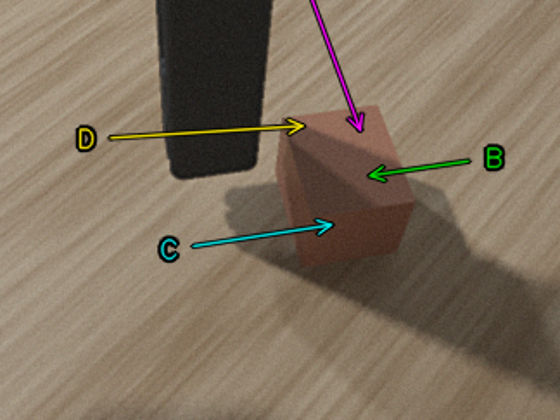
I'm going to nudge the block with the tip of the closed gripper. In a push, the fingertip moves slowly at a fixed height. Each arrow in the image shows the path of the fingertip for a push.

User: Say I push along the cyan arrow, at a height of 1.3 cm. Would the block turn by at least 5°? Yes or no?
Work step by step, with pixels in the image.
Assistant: The push goes from (193, 246) to (331, 225).
In the image, it goes mostly right.
The center of mass is at (339, 185). Projected to the push's height, it's at (341, 178).
The push's line passes below the center of mass.
Pushing right, below the center of mass, turns it counterclockwise.
Answer: Yes
